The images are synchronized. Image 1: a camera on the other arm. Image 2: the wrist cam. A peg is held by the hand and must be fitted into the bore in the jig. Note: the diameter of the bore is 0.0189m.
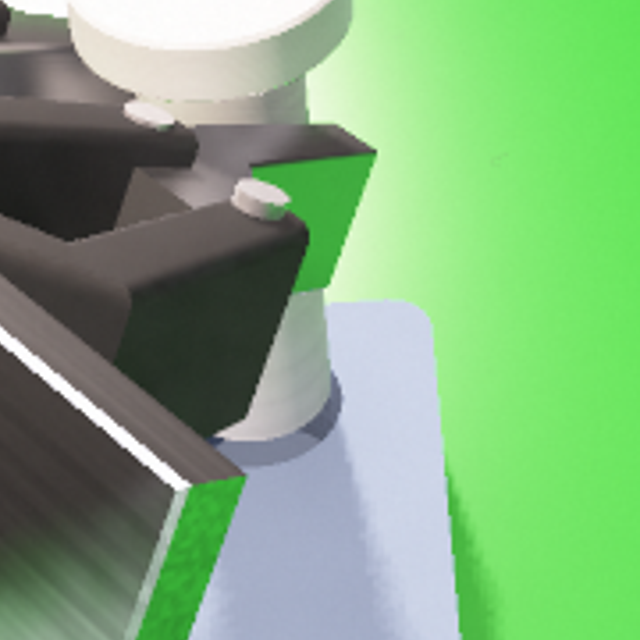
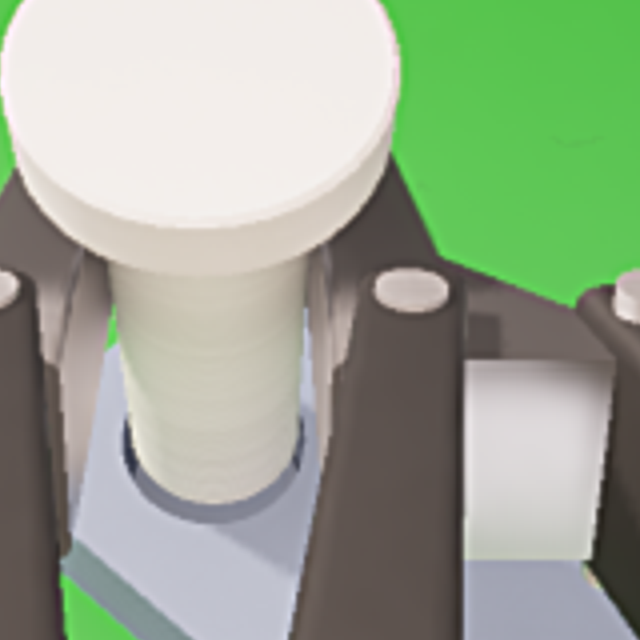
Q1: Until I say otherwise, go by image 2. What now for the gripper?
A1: It's lined up and straight, so guide it straight in.
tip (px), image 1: (255, 384)
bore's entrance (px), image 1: (258, 403)
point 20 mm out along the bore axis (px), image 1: (243, 272)
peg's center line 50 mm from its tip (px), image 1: (214, 23)
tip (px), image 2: (215, 425)
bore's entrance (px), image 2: (213, 438)
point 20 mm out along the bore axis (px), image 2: (209, 344)
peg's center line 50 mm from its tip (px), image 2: (203, 125)
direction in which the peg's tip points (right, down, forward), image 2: [0.00, 0.54, 0.84]
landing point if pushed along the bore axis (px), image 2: (215, 439)
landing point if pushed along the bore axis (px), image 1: (258, 405)
